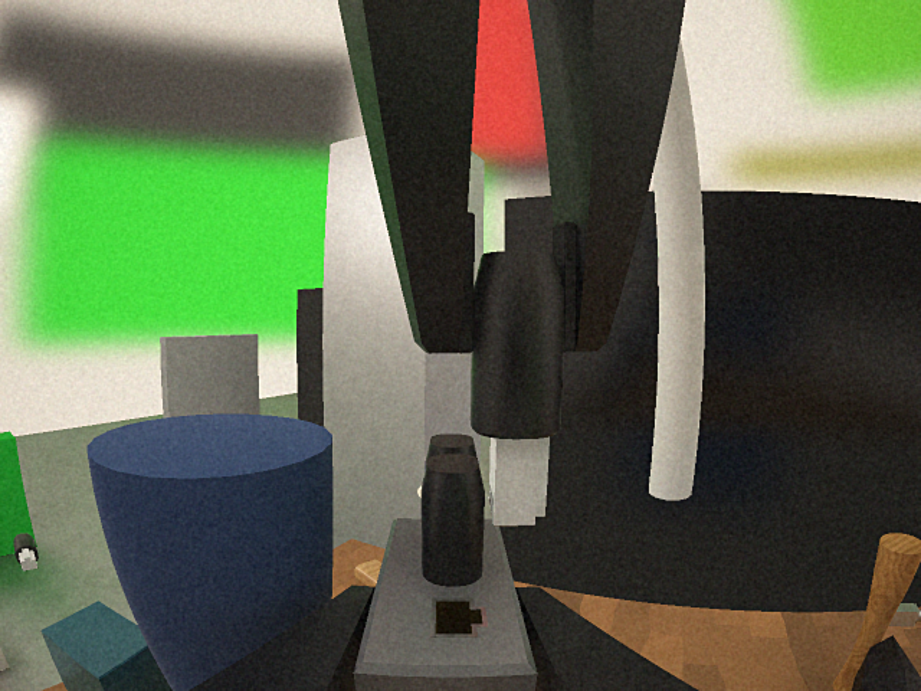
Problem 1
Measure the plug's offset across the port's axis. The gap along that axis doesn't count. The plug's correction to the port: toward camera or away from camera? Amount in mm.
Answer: Away from camera, 5.7 mm.
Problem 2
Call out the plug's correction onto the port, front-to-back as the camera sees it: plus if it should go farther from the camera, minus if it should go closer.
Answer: +5.7 mm
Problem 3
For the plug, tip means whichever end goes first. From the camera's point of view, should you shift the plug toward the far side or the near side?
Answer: The far side
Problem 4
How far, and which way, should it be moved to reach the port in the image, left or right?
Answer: 9.8 mm left
